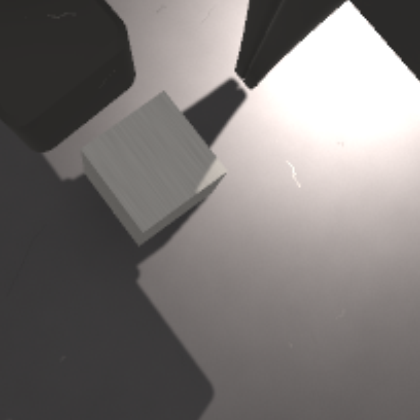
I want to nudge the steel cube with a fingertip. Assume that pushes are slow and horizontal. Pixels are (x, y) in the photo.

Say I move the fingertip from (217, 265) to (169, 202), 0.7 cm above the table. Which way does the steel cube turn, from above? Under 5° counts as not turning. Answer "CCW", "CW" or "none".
none
